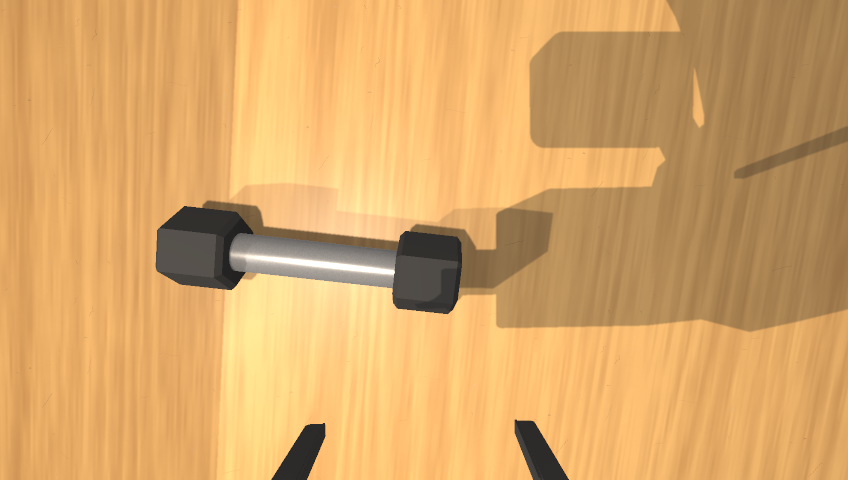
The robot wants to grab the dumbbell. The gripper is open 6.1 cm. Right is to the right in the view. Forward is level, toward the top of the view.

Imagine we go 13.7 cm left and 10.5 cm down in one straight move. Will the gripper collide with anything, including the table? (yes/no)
no
